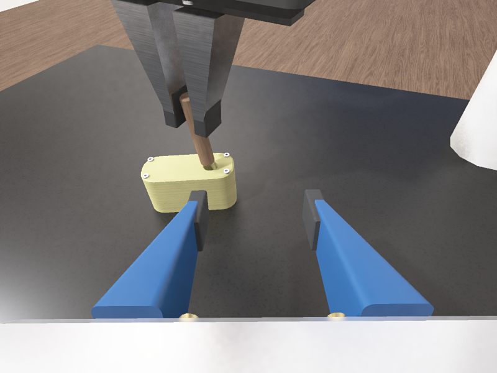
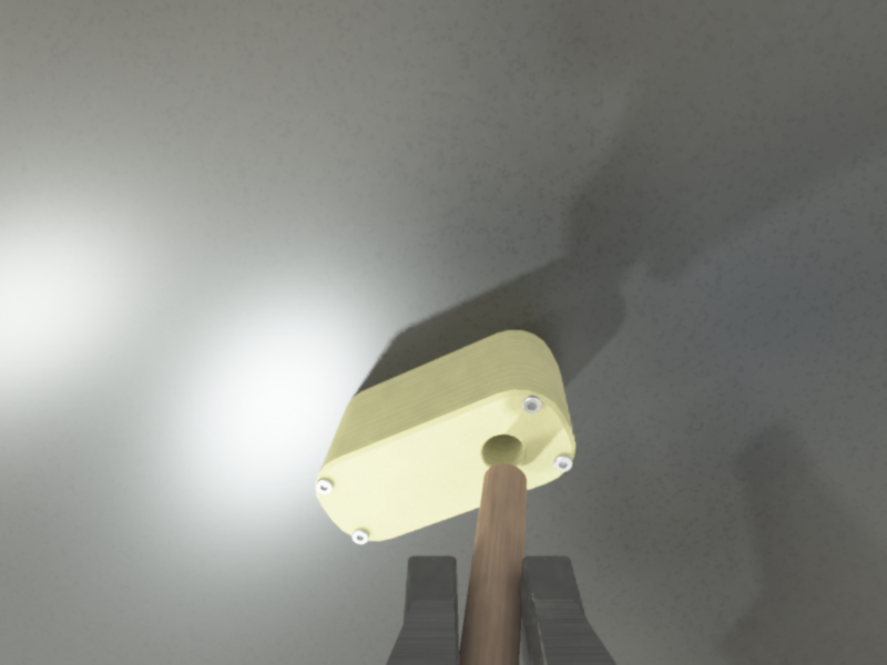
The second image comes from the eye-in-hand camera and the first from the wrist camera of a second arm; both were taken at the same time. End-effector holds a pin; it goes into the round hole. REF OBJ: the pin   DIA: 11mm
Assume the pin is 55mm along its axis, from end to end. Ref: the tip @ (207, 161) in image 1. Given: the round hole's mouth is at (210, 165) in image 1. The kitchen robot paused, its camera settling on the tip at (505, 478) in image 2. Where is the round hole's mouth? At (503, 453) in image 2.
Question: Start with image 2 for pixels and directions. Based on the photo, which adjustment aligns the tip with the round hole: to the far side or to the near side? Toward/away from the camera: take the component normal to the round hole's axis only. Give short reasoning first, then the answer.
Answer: Image 2: tip at (505, 478), round hole at (503, 453)
Image 1: tip at (207, 161), round hole at (210, 165)
Let g be the gap along the axis, d the offset away from image 2's camera, and s the offset to the right in image 2
s ≈ 0.3 mm
In image 2 it looks 6.2 mm out along the axis: 0.59 g + 0.81 d = 6.2
In image 1 it looks 2.9 mm out along the axis: 0.76 g - 0.54 d - 0.35 s = 2.9
Solving: g = 6.2 mm, d = 3.1 mm
Answer: near side
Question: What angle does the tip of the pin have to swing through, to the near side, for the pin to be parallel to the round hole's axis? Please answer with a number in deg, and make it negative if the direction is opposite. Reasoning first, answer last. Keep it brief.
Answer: If it were straight, the pin would be seen about 38° from end-on
It's seen about 41° from end-on
Its rear end leans 41 - 38 = 3° to the far side, so its tip points to the near side
Answer: -3
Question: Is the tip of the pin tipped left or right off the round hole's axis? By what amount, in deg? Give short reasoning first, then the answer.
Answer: Tip at (505, 478)
30 mm back along its center line: (496, 574)
If it were straight, that would be at (508, 570)
The difference has a component of 12.0 px left
At about 4.83 px/mm, that's 12.0 / 4.83 = 2.5 mm
Its rear end leans asin(2.5 / 30) = 5° that way, so its tip points right
Answer: right, 5°
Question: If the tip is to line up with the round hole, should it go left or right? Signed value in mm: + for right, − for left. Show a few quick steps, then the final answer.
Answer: Tip at (505, 478), round hole at (503, 453)
Gap along the axis ≈ 6.2 mm
Pushed straight in, it lands at (504, 463)
Its miss has a component of 1.1 px right
Scale that way ≈ 3.87 px/mm
Offset = 1.1 / 3.87 = 0.3 mm
Answer: -0.3
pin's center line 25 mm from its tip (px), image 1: (199, 135)
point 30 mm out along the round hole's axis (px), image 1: (204, 133)
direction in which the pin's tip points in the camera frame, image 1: [0.13, 0.69, 0.71]
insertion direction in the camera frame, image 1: [0.04, 0.70, 0.71]
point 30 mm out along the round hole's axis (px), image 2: (505, 537)
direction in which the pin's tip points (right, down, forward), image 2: [0.15, -0.46, 0.87]
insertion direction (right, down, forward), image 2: [0.07, -0.42, 0.90]
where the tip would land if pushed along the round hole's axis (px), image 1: (209, 168)
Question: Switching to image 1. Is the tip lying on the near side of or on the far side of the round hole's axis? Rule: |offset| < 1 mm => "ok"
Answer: near side
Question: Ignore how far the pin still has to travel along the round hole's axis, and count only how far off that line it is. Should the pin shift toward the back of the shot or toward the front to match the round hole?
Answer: Toward the back
